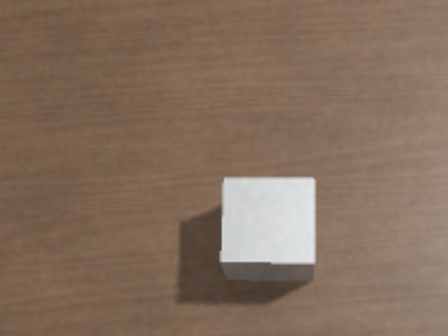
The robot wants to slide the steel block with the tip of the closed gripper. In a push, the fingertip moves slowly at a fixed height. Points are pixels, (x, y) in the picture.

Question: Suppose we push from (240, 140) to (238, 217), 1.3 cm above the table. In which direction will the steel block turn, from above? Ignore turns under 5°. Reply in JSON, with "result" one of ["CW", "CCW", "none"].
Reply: {"result": "CCW"}

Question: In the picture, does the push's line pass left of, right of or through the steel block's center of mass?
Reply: Left of it

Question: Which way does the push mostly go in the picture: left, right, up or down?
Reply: down
